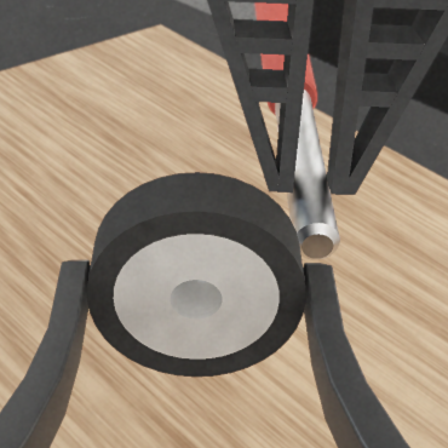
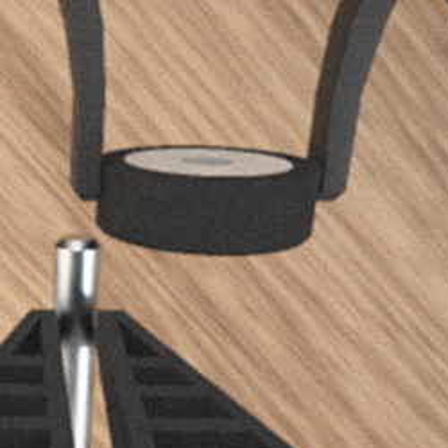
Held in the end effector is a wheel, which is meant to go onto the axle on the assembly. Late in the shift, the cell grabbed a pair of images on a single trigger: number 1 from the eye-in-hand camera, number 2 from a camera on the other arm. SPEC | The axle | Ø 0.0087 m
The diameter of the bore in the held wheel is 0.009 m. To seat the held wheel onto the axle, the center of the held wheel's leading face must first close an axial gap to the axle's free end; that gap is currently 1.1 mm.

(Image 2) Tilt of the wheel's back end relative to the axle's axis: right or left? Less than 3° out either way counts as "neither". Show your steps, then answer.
Leading end at (200, 228)
10 mm back along its center line: (205, 173)
If it were straight, that would be at (205, 173)
The difference has a component of 0.0 px right
At about 5.81 px/mm, that's 0.0 / 5.81 = 0.0 mm
Its back end leans asin(0.0 / 10) = 0° that way
Answer: neither
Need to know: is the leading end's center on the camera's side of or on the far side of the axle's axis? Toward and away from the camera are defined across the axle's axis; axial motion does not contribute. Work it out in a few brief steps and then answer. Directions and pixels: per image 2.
Image 2: leading end at (200, 228), axle at (78, 237)
Image 1: leading end at (196, 254), axle at (317, 246)
Let g be the gap along the axis, d the offset away from image 2's camera, and s the offset to the right in image 2
s ≈ 21.5 mm
In image 2 it looks 2.1 mm out along the axis: 0.97 g + 0.25 d - 0.02 s = 2.1
In image 1 it looks -1.8 mm out along the axis: 0.63 g + 0.71 d - 0.31 s = -1.8
Solving: g = 1.1 mm, d = 5.9 mm
Answer: Far side
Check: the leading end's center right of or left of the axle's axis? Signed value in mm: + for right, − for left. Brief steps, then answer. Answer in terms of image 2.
Leading end at (200, 228), axle at (78, 237)
Gap along the axis ≈ 1.1 mm
Pushed straight on, it lands at (199, 235)
Its miss has a component of 121.0 px right
Scale that way ≈ 5.62 px/mm
Offset = 121.0 / 5.62 = 21.5 mm
Answer: 21.5
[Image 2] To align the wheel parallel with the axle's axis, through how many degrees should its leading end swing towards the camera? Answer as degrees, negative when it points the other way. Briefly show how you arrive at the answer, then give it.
If it were straight, the wheel would be seen about 77° from end-on
It's seen about 77° from end-on
Its back end leans 77 - 77 = 0°
Answer: 0
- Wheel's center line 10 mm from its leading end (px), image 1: (196, 291)
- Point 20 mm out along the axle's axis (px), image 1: (330, 322)
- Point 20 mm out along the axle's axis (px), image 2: (82, 122)
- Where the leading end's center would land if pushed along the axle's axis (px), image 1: (196, 250)
